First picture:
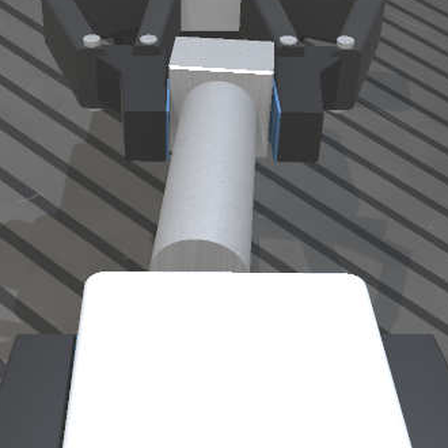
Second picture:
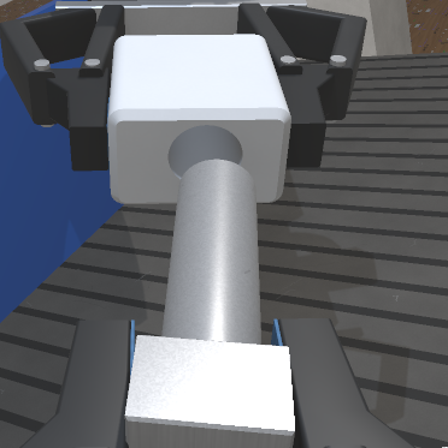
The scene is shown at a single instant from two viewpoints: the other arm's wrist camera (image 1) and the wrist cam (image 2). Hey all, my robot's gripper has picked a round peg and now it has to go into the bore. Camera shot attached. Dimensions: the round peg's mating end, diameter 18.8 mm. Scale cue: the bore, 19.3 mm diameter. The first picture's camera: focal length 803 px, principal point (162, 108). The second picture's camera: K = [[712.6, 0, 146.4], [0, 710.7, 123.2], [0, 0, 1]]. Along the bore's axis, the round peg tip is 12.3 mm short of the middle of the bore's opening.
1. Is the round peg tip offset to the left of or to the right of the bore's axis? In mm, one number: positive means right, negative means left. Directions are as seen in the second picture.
+1.8
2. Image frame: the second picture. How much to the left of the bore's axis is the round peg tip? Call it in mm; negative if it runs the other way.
-1.8
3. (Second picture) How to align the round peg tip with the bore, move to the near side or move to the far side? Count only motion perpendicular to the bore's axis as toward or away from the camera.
Near side
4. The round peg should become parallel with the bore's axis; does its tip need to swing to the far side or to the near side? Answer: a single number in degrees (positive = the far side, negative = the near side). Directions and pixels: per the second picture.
-1
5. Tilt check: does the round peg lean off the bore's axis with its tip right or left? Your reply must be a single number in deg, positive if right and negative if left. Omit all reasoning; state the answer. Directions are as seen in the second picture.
+6
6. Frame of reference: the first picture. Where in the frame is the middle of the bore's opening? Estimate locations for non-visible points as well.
(212, 320)
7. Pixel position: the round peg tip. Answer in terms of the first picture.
(198, 277)
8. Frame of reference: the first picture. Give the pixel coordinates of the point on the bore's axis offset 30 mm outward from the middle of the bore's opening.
(207, 210)
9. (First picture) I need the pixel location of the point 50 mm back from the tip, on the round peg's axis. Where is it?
(216, 130)
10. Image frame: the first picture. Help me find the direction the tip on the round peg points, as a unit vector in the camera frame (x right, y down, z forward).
[-0.12, 0.53, -0.84]
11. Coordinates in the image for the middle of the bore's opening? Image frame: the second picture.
(205, 156)
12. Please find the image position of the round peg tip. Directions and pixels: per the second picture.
(217, 190)
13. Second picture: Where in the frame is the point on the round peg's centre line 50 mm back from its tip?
(210, 353)
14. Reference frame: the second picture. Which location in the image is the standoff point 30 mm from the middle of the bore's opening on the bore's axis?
(215, 233)
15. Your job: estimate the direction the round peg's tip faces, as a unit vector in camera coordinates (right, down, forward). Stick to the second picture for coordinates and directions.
[0.11, -0.53, 0.84]
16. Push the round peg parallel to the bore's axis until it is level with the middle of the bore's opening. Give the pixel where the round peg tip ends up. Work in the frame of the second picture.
(212, 162)
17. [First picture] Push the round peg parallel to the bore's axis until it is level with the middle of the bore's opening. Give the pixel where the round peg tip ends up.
(200, 327)
